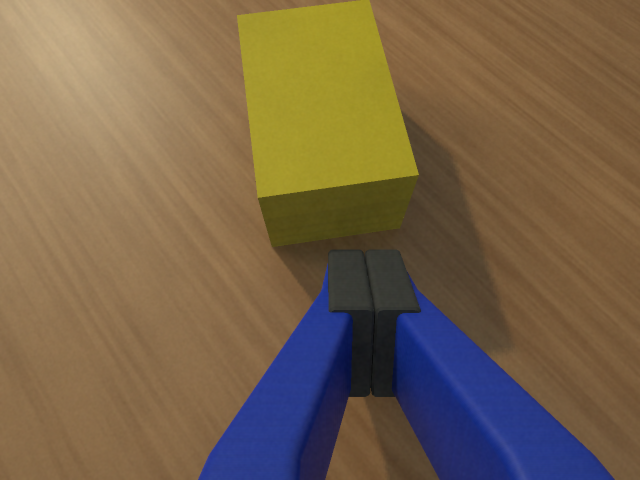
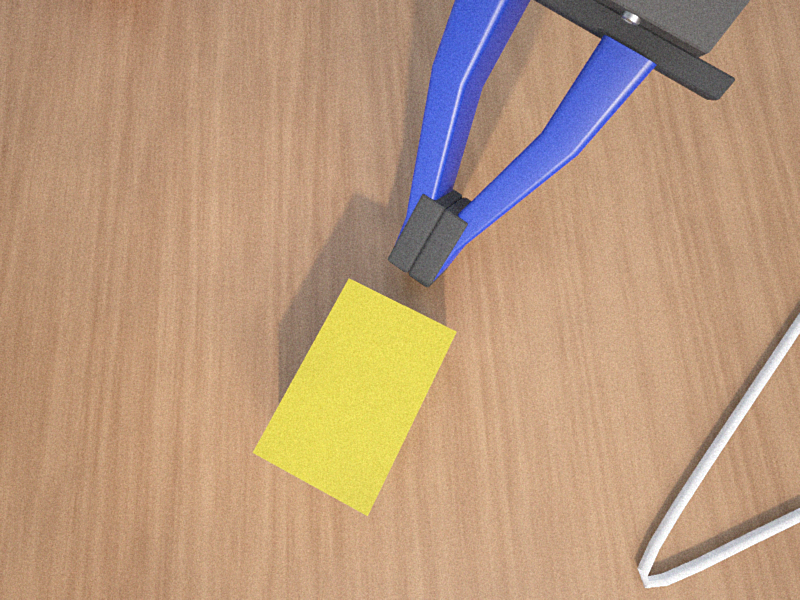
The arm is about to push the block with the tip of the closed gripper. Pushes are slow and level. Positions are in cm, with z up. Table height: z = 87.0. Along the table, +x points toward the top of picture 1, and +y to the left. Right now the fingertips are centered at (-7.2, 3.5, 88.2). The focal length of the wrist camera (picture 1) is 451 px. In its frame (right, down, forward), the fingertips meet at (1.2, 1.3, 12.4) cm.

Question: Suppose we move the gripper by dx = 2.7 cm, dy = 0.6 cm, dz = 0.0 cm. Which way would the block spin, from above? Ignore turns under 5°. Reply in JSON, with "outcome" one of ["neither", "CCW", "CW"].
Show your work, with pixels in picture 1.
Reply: The push goes from (362, 288) to (340, 200).
In picture 1, it goes mostly up.
The center of mass is at (320, 124). Projected to the push's height, it's at (320, 131).
The push's line passes through the center of mass.
Pushing up, through the center of mass, slides it with almost no turn.
Answer: {"outcome": "neither"}
